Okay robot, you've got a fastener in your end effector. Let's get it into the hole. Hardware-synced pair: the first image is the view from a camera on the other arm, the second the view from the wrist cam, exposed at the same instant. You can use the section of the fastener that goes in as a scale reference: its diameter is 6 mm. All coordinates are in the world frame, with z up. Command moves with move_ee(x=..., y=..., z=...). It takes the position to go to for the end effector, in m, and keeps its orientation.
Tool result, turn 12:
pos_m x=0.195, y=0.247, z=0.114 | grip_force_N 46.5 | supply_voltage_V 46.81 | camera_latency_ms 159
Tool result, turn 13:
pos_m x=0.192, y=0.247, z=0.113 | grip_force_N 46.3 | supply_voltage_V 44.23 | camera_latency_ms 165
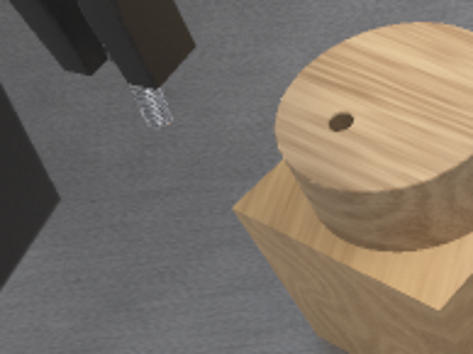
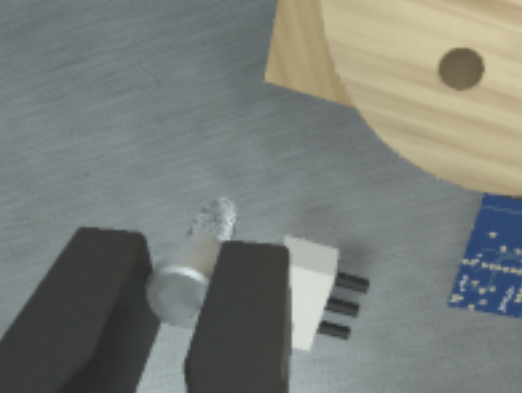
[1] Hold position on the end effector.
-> move_ee(x=0.192, y=0.247, z=0.113)

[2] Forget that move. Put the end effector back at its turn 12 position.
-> move_ee(x=0.195, y=0.247, z=0.114)
